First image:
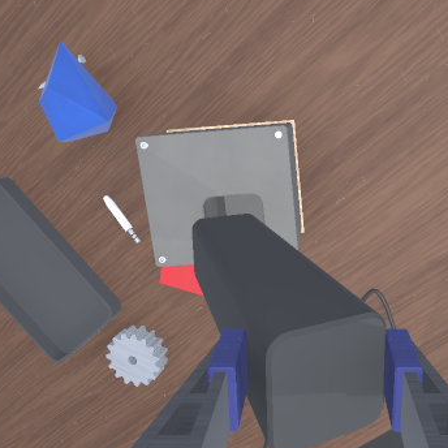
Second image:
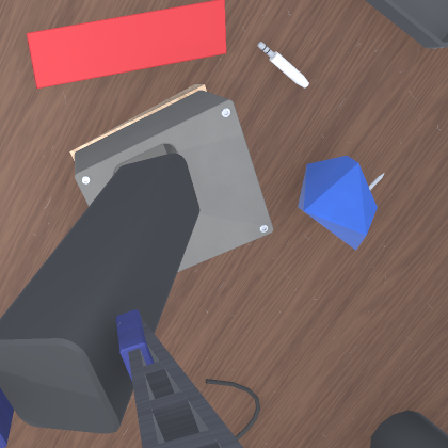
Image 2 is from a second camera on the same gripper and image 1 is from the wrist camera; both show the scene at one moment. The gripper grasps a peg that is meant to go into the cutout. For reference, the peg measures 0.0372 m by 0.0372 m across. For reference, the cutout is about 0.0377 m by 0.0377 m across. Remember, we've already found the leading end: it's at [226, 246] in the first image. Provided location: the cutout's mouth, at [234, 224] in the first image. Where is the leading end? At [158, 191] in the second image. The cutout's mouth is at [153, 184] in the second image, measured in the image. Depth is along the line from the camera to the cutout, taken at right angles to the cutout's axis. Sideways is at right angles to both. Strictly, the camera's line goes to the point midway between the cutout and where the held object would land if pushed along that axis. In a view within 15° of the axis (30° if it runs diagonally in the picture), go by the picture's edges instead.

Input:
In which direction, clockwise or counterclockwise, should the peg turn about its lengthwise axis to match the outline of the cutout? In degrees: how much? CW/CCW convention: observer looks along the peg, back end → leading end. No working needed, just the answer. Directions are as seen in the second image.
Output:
Counterclockwise, 5 degrees

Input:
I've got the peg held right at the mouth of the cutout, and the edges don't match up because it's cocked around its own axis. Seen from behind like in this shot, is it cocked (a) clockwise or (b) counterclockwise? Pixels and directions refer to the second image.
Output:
a

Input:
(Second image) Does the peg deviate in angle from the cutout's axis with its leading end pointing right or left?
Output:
Right

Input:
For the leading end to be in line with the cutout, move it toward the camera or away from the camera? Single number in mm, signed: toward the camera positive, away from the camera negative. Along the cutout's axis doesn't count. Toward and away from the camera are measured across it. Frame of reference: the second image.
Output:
-5.1

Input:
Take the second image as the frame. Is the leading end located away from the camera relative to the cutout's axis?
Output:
No
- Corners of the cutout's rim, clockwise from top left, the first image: [201, 198], [260, 193], [266, 250], [209, 254]
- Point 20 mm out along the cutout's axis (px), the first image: [227, 233]
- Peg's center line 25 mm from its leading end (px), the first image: [236, 260]
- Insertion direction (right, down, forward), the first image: [0.00, -0.19, 0.98]
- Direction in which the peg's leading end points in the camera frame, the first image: [-0.42, -0.16, 0.89]
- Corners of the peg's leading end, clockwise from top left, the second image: [116, 168], [181, 152], [200, 215], [137, 226]
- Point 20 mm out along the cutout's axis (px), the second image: [159, 194]
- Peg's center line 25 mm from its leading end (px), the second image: [145, 214]
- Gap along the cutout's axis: 28.7 mm
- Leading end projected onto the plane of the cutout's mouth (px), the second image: [149, 176]
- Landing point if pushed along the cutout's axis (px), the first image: [236, 231]
